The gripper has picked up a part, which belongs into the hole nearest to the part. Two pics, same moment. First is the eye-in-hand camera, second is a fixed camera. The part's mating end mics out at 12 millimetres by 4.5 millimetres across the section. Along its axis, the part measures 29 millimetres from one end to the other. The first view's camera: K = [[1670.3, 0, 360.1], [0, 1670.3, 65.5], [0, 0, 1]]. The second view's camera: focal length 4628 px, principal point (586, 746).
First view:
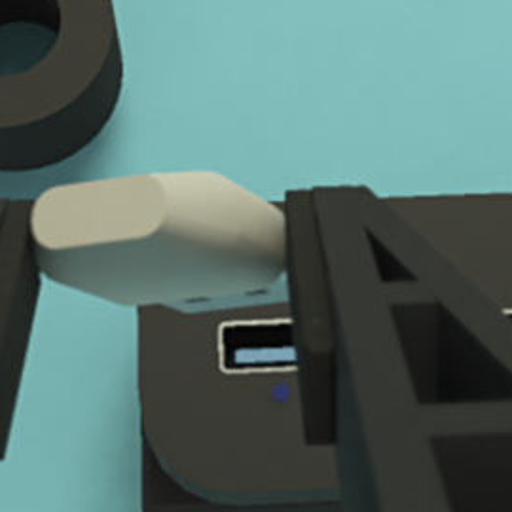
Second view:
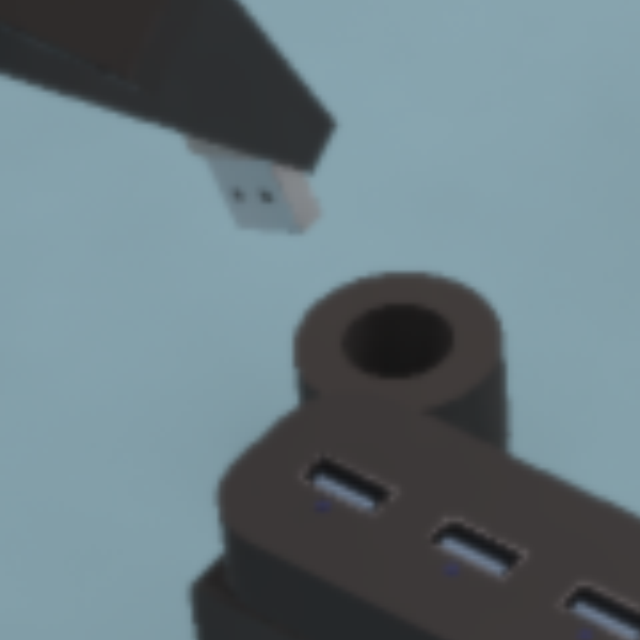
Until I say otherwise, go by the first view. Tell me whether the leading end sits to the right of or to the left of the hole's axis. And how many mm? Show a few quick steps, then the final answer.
Leading end at (249, 280), hole at (278, 345)
Gap along the axis ≈ 46.0 mm
Pushed straight in, it lands at (246, 374)
Its miss has a component of 31.4 px left
Scale that way ≈ 8.98 px/mm
Offset = 31.4 / 8.98 = 3.5 mm
So: 3.5 mm left
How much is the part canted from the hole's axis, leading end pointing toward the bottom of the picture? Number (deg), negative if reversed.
-3
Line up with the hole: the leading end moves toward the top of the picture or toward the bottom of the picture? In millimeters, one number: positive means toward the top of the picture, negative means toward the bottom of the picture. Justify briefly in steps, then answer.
Leading end at (249, 280), hole at (278, 345)
Gap along the axis ≈ 46.0 mm
Pushed straight in, it lands at (246, 374)
Its miss has a component of 29.6 px toward the bottom of the picture
Scale that way ≈ 8.95 px/mm
Offset = 29.6 / 8.95 = 3.3 mm
So: 3.3
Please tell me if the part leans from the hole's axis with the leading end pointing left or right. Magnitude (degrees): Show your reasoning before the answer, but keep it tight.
Leading end at (249, 280)
20 mm back along its center line: (152, 236)
If it were straight, that would be at (251, 218)
The difference has a component of 98.6 px left
At about 13.5 px/mm, that's 98.6 / 13.5 = 7.3 mm
Its back end leans asin(7.3 / 20) = 21° that way, so its leading end points right
So: 21 degrees right
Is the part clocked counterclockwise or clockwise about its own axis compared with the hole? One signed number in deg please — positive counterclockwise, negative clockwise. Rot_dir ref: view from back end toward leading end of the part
0
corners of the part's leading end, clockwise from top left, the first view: (183, 262), (314, 245), (317, 298), (185, 314)
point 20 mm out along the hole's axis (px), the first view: (283, 307)
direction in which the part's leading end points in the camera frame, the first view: [0.30, 0.28, 0.91]
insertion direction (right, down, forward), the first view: [-0.07, 0.35, 0.94]
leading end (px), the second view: (281, 222)
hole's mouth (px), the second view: (348, 484)
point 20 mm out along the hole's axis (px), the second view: (335, 373)
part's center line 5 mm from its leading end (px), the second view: (265, 189)
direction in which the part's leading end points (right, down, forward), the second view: [0.35, 0.76, 0.54]
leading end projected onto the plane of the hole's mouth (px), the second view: (312, 487)
